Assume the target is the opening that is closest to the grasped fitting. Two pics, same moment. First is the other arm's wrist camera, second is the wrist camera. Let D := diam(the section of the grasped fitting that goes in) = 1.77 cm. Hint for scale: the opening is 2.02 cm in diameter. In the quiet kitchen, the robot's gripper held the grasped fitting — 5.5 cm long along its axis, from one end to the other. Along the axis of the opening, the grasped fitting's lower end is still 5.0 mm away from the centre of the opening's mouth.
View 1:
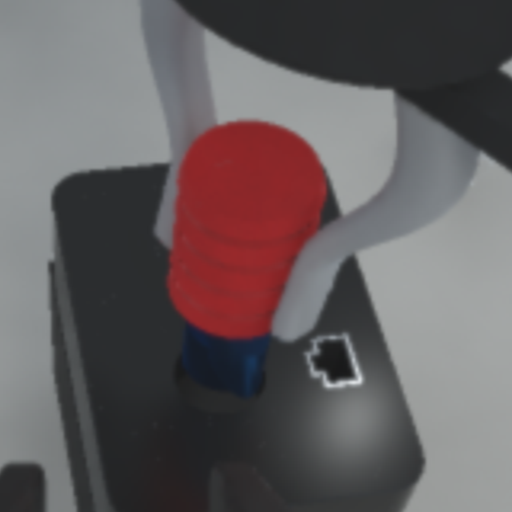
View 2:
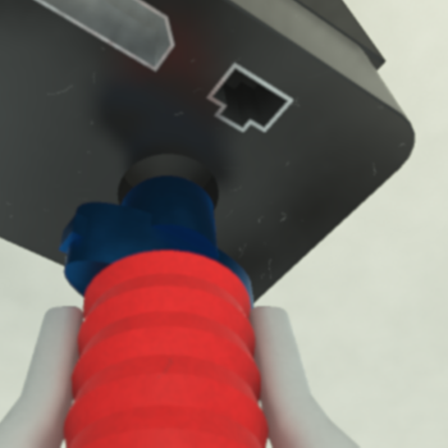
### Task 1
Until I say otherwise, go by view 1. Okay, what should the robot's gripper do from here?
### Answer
It's lined up and straight, so slide it straight in.
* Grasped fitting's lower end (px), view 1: (222, 359)
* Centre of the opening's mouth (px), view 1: (219, 375)
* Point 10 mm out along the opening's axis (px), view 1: (224, 347)
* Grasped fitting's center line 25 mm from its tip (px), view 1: (235, 282)
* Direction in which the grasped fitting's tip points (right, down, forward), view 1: [-0.03, 0.49, 0.87]
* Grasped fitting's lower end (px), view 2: (167, 210)
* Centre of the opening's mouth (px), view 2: (168, 195)
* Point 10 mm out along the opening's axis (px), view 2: (168, 229)
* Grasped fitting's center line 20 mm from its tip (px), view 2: (166, 290)
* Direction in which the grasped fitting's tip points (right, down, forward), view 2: [0.01, -0.55, 0.83]
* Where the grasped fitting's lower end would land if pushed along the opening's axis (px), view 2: (167, 194)
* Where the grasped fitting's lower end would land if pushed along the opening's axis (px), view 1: (220, 373)
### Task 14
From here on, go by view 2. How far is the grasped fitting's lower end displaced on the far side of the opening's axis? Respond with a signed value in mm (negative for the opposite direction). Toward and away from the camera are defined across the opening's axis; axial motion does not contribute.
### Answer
-0.5
